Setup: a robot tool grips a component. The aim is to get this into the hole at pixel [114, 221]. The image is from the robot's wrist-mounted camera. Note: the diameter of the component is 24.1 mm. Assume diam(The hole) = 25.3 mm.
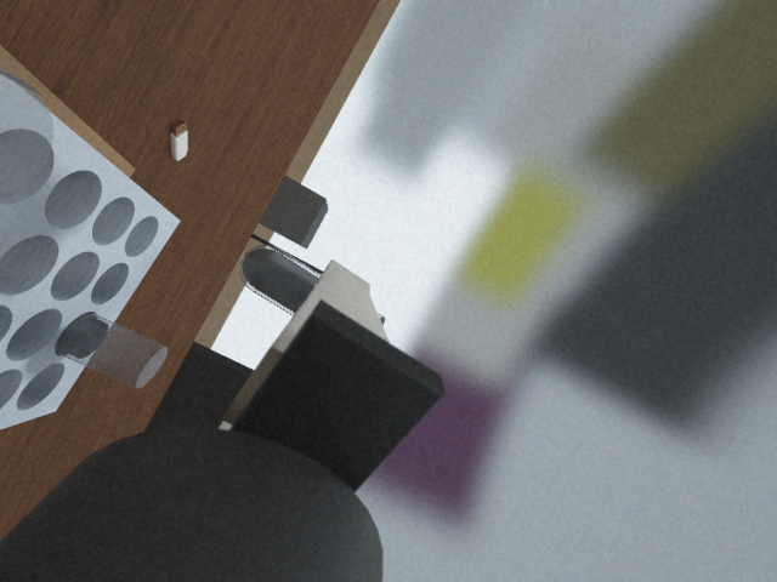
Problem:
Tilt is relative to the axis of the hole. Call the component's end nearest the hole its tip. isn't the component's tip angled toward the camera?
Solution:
yes

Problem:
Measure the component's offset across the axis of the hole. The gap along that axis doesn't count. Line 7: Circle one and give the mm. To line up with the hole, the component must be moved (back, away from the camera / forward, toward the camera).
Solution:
Back, away from the camera, 9 mm

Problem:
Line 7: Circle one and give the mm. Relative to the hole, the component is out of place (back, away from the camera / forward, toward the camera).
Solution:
Forward, toward the camera, 9 mm

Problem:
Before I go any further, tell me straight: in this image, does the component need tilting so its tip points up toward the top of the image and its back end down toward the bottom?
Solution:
No

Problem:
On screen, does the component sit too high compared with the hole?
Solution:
Yes

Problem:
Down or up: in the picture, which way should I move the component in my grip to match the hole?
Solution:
down

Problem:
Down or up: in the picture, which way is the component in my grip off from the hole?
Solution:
up
